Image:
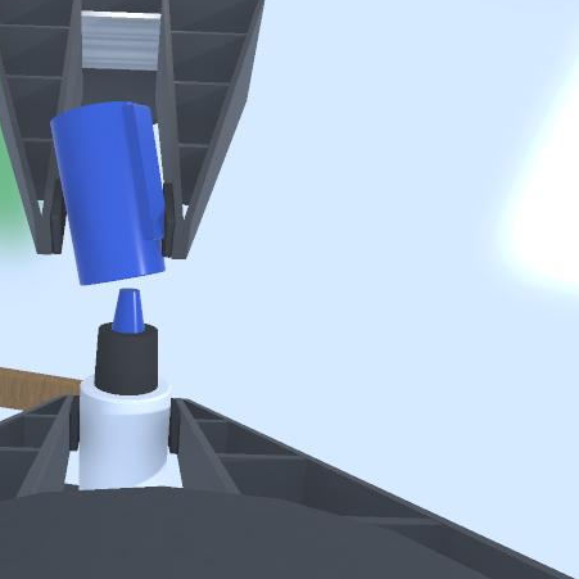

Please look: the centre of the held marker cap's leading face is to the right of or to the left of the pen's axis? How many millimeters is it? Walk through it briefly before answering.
Leading end at (122, 278), pen at (129, 290)
Gap along the axis ≈ 2.5 mm
Pushed straight on, it lands at (122, 289)
Its miss has a component of 7.2 px to the left
Scale that way ≈ 4.5 px/mm
Offset = 7.2 / 4.5 = 1.6 mm
Final answer: 1.6 mm left

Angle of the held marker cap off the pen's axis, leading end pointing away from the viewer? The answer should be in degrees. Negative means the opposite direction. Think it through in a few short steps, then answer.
If it were straight, the held marker cap would be seen about 79° from end-on
It's seen about 89° from end-on
Its tail end leans 89 - 79 = 10° away from the viewer, so its leading end points toward the viewer
Final answer: -10

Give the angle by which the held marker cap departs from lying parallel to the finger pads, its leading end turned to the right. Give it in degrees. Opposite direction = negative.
+12
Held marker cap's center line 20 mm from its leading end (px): (107, 185)
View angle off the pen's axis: 78°
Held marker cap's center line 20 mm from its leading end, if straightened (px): (126, 183)
